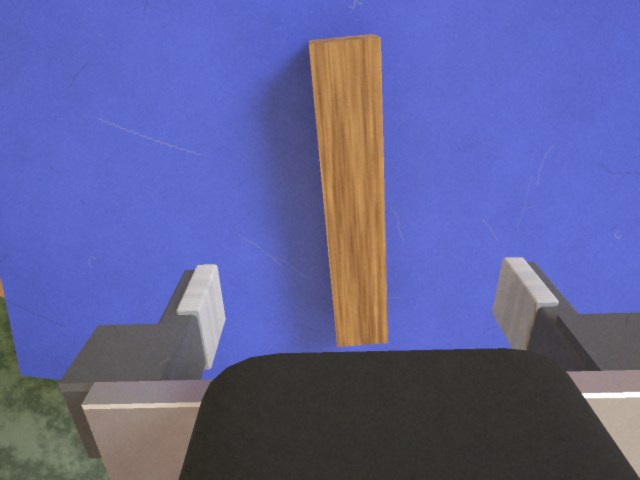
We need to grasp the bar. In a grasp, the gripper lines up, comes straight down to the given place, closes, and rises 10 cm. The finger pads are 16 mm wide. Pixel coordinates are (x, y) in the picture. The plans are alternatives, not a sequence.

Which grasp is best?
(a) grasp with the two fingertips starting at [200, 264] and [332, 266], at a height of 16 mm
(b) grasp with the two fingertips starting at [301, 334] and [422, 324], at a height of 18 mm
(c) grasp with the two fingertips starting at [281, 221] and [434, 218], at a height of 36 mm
(b)
